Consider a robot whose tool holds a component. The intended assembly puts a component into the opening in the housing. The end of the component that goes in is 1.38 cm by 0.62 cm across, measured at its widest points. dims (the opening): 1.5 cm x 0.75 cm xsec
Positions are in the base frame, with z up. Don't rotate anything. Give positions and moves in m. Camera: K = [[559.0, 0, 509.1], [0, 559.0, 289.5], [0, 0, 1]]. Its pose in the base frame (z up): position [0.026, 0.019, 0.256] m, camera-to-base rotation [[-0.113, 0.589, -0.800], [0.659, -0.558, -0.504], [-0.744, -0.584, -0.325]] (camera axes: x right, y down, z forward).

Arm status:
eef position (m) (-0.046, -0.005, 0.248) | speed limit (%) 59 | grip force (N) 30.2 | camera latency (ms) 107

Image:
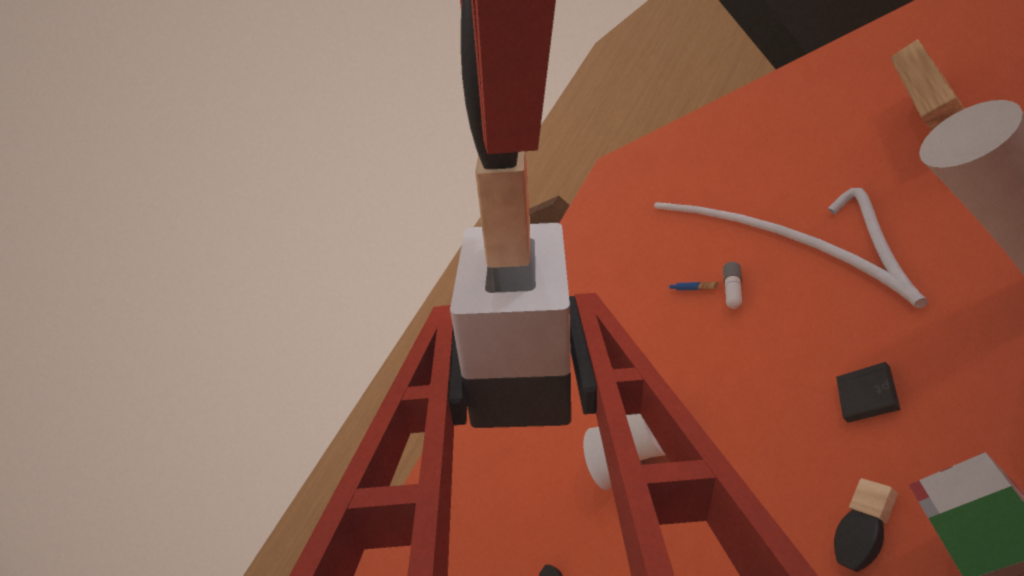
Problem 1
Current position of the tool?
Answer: (-0.046, -0.005, 0.248)
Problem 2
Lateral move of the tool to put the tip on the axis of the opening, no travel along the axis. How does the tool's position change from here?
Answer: (0.000, 0.000, 0.000)
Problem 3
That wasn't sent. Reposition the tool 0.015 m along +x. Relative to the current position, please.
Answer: (0.015, 0.000, 0.000)
